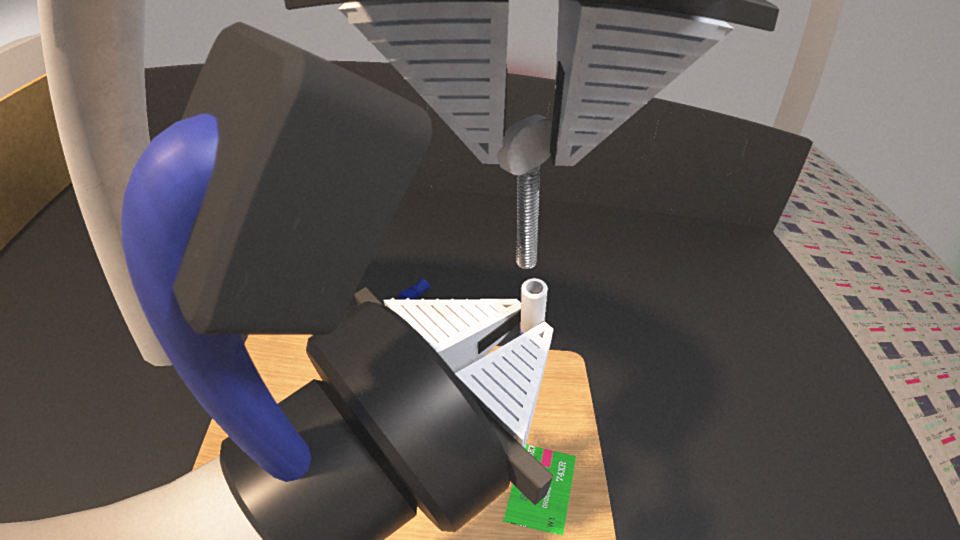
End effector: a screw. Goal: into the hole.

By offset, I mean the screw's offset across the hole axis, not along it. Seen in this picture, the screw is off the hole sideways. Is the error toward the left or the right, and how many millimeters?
Toward the left, 3.0 mm

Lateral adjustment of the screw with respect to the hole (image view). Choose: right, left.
Right

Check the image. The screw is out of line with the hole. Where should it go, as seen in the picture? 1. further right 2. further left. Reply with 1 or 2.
1

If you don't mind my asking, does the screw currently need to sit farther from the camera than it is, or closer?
farther

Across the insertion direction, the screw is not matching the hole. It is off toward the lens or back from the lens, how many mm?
Toward the lens, 10.2 mm.

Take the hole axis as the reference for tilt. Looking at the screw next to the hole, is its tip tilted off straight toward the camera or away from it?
Its tip is tilted off toward the camera.

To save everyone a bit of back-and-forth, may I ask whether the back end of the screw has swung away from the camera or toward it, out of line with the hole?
Away
